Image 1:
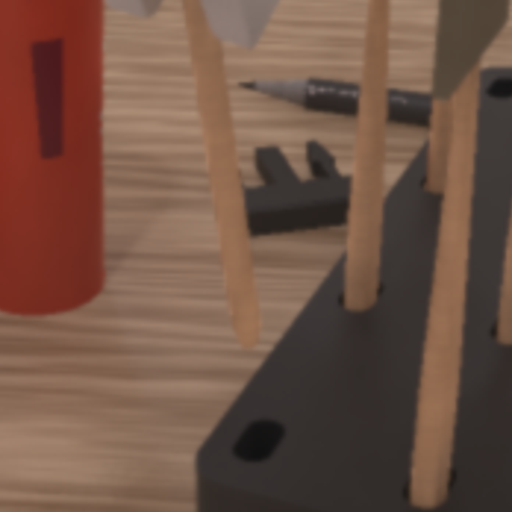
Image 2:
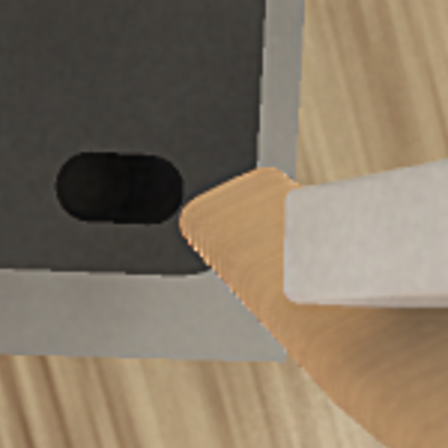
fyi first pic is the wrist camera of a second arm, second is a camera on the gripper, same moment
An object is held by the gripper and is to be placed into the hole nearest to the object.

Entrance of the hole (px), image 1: (259, 440)
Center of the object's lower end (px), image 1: (248, 338)
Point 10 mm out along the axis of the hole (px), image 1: (260, 392)
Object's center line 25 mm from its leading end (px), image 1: (227, 198)
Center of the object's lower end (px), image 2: (226, 198)
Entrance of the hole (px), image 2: (120, 188)
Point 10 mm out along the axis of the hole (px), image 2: (135, 191)
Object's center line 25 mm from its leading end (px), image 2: (291, 257)
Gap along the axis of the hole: 24.2 mm
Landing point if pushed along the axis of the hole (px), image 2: (178, 191)
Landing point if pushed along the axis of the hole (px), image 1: (246, 459)

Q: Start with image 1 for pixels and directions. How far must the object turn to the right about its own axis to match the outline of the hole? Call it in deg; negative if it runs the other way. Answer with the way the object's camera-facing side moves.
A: -29

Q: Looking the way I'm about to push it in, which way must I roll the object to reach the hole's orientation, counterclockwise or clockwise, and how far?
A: Clockwise, 29°.

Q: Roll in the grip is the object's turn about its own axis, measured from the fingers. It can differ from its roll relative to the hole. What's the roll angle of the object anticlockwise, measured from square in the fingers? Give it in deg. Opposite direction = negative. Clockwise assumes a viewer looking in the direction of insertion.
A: 29

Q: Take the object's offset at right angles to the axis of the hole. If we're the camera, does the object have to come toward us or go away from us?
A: away from us

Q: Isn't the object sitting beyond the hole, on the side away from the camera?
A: No

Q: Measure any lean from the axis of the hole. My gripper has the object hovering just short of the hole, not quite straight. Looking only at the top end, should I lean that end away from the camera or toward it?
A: Toward the camera.

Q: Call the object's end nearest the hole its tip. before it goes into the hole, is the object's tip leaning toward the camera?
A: yes

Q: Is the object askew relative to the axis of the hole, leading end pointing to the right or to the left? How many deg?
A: 8° right

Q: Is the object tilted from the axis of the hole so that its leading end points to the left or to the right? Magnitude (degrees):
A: 8° right
